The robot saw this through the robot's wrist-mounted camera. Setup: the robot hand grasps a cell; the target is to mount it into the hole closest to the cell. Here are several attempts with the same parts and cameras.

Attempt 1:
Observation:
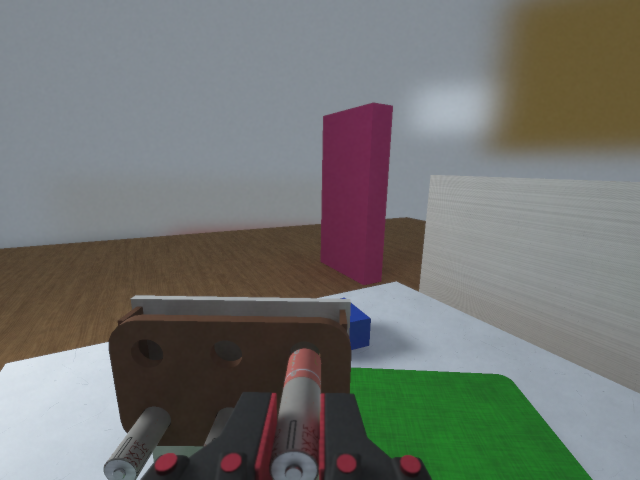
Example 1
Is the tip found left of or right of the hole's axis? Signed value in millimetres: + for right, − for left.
0.5
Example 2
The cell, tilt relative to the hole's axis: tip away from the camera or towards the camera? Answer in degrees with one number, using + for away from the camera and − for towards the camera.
0
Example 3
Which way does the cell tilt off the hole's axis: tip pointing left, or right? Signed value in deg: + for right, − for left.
0
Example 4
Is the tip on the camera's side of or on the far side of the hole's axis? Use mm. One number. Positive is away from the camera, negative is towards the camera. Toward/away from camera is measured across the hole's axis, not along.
-4.3
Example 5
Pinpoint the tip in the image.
(304, 362)
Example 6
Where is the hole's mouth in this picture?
(304, 355)

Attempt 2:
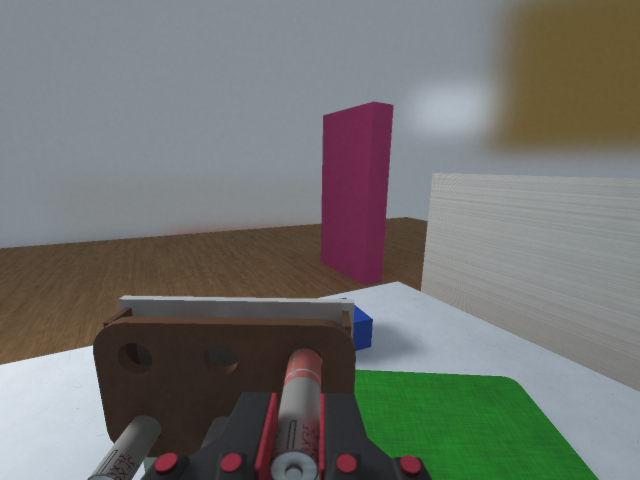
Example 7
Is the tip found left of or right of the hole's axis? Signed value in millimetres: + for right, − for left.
0.0
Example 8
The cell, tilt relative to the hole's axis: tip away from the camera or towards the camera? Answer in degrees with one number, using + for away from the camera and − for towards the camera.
0
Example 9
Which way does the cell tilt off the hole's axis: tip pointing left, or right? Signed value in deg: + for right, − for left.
0
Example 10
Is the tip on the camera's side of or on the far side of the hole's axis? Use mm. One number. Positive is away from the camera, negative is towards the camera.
0.0
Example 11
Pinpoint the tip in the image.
(304, 362)
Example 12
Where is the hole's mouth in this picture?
(305, 360)
